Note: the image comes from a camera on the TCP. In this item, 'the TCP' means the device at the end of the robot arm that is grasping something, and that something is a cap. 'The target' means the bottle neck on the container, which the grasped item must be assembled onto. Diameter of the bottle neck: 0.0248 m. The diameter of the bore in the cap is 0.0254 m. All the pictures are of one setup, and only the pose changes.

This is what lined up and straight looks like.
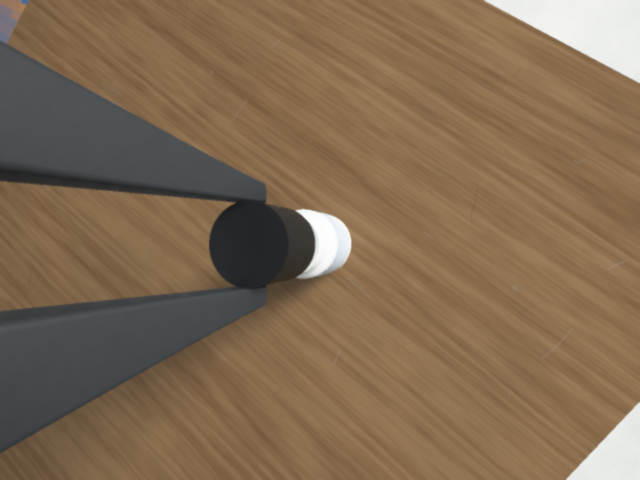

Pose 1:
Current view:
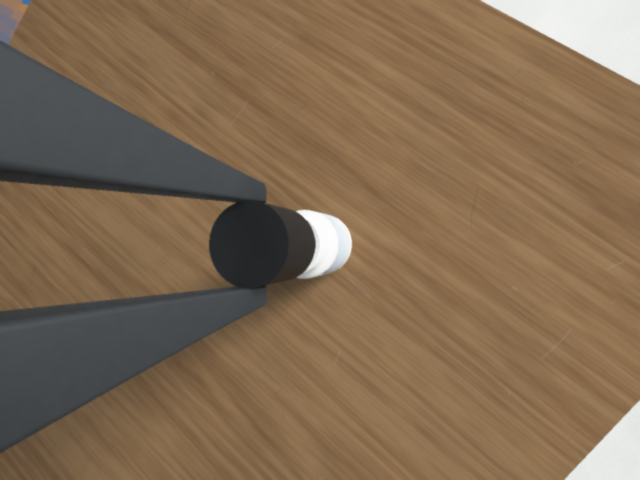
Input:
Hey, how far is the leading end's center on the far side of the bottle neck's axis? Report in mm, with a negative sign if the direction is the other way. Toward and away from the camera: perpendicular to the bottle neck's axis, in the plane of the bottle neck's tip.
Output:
0.1
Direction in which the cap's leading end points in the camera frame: [0.29, 0.02, 0.96]

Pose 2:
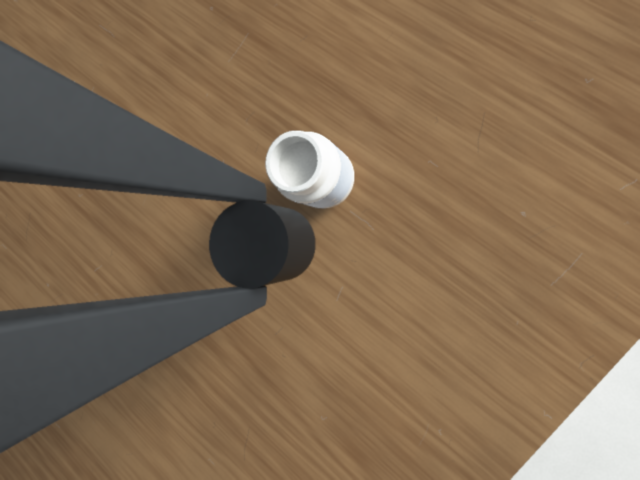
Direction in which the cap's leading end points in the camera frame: [0.29, 0.01, 0.96]

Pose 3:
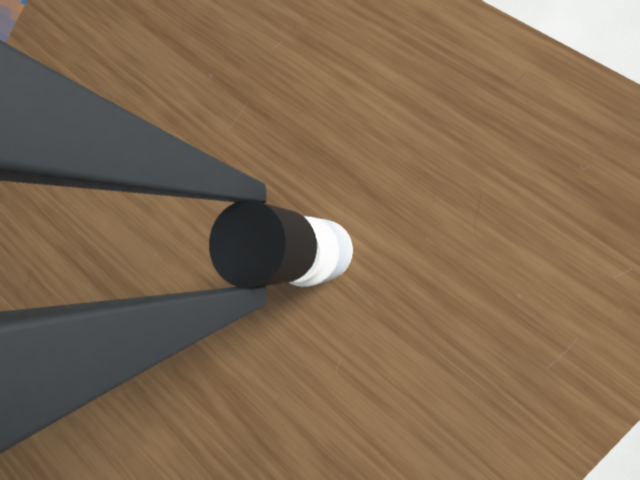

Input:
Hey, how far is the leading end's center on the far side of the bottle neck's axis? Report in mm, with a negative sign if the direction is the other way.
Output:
0.2
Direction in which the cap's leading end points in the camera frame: [0.34, 0.05, 0.94]

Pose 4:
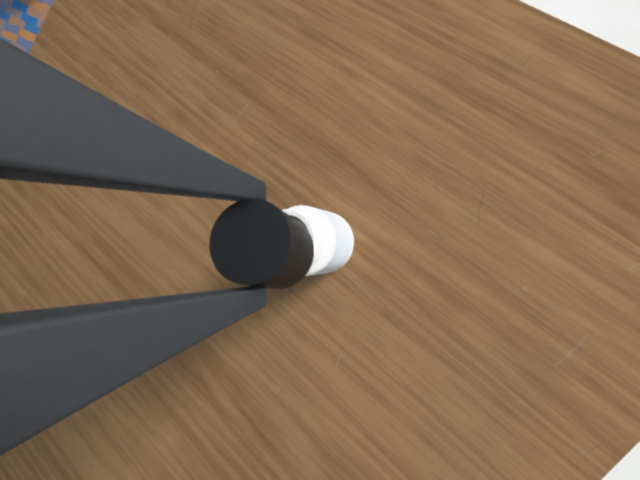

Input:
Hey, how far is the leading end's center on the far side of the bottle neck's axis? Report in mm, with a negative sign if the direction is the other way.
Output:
-0.3
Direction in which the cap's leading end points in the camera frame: [0.25, 0.17, 0.95]

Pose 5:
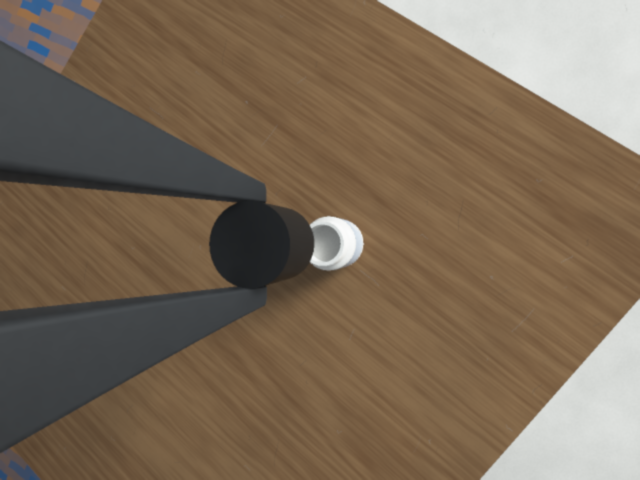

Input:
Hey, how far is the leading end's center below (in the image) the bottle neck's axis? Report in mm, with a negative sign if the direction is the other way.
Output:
0.0
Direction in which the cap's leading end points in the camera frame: [0.26, 0.00, 0.97]

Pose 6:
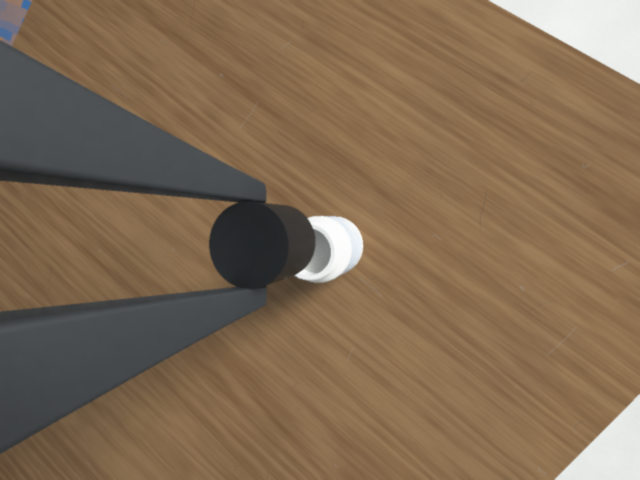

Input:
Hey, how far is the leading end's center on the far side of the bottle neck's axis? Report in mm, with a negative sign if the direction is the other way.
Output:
3.3
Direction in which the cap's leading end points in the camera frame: [0.29, -0.04, 0.96]

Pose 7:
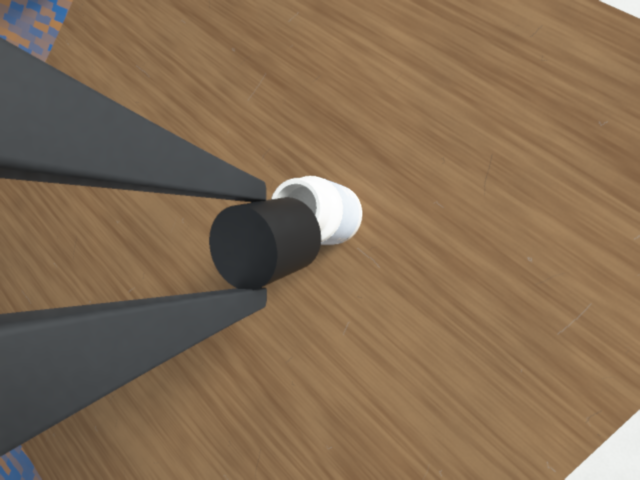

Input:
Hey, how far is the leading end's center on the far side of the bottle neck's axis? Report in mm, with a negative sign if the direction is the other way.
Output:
-6.6
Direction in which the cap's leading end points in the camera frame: [0.49, -0.18, 0.86]
